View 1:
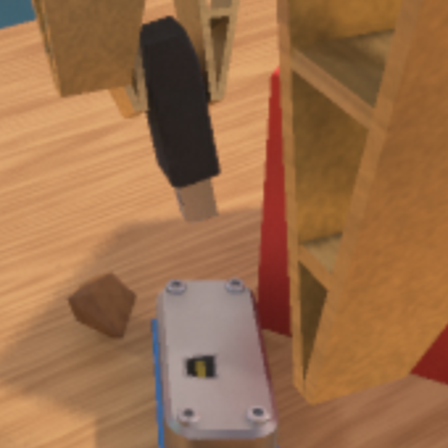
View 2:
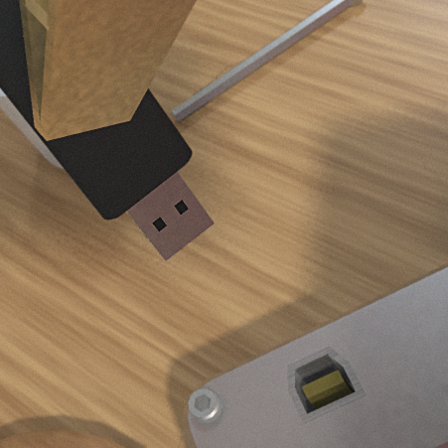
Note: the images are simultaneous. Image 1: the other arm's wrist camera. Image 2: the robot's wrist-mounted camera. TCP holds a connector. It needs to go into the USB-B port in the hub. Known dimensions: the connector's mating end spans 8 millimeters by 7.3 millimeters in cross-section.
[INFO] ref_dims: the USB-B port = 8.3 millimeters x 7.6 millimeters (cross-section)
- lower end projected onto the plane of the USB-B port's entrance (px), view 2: [300, 378]
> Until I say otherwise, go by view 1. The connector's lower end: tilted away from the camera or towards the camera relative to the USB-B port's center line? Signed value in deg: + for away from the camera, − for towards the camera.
2
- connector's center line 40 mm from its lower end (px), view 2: [18, 14]
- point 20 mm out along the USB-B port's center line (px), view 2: [277, 327]
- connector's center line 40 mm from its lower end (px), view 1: [165, 59]
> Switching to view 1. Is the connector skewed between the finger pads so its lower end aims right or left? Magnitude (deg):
right, 11 deg
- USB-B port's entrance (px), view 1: [201, 367]
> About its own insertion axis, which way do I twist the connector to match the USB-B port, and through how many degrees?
Clockwise, through 15 degrees.
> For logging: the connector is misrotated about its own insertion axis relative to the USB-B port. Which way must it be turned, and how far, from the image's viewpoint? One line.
clockwise 15 degrees
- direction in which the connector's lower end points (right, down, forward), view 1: [0.23, 0.83, 0.51]
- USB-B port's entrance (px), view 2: [321, 382]
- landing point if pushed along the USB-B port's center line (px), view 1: [193, 374]
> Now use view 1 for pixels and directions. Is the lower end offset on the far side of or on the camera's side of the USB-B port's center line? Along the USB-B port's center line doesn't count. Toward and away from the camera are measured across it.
camera's side
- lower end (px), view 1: [198, 212]
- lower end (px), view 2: [178, 229]
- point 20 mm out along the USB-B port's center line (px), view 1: [202, 305]
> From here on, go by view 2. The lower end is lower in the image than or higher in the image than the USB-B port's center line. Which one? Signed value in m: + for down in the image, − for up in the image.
-0.0015
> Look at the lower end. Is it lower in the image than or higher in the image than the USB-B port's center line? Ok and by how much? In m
higher, 0.0015 m
